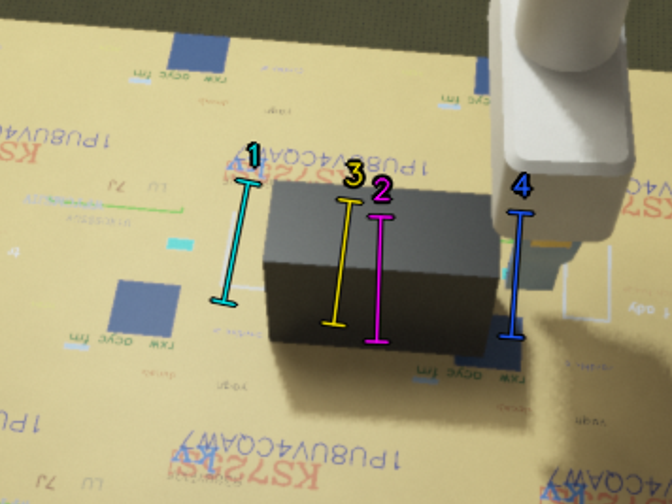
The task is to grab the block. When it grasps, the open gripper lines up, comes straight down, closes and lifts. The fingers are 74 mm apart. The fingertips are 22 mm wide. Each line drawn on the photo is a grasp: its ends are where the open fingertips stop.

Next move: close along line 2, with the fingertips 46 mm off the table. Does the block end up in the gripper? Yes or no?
Yes
